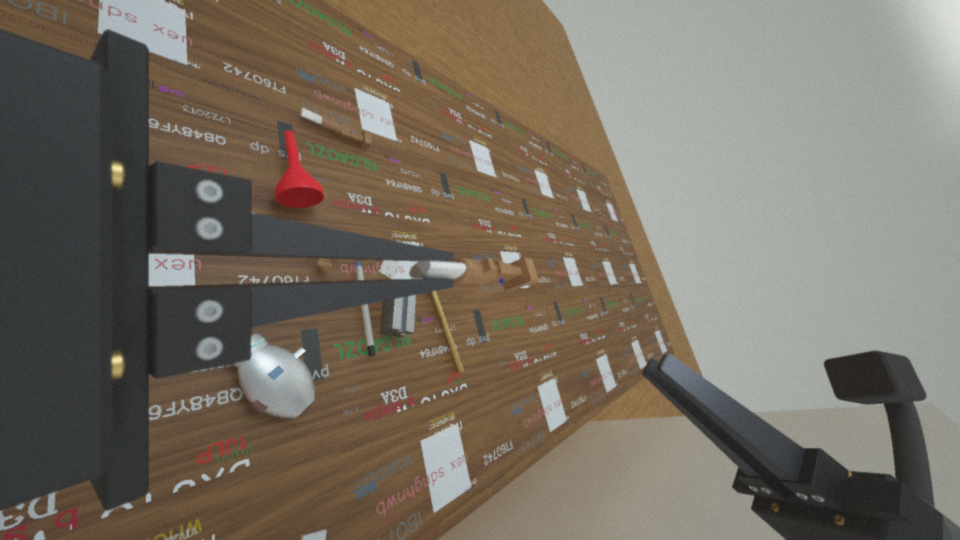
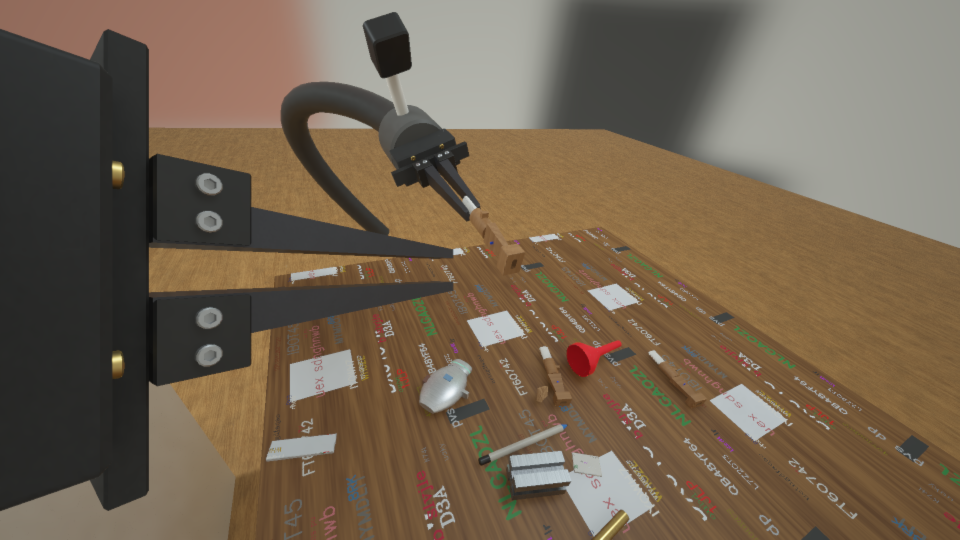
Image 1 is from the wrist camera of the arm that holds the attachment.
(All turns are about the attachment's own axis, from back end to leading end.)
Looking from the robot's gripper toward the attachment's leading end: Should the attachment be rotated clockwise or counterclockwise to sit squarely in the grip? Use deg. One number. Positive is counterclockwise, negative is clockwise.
-19.8
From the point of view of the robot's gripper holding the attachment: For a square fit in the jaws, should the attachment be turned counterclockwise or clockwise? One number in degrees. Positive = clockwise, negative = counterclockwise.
19.8
